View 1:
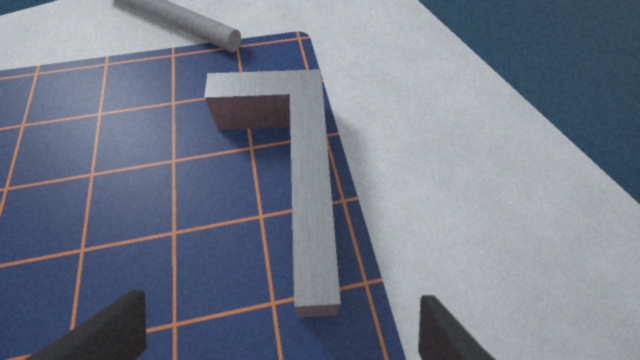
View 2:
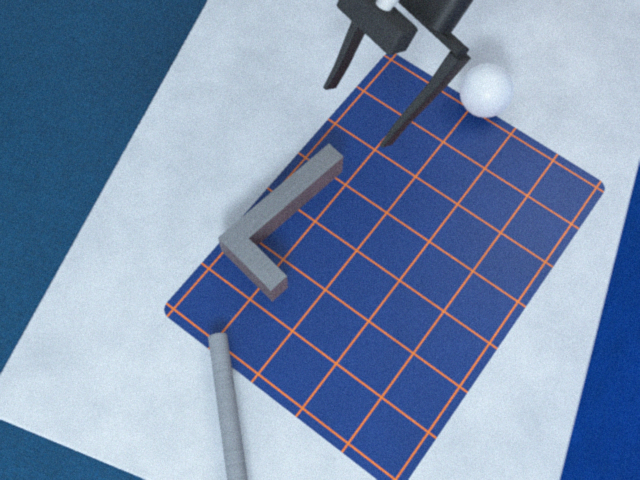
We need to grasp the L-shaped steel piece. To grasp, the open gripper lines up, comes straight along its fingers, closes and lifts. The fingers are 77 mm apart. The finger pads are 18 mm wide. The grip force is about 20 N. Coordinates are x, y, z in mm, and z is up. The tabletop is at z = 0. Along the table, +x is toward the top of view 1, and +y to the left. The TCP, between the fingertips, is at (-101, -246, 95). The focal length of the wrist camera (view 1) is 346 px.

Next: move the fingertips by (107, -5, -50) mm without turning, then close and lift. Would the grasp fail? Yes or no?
Yes
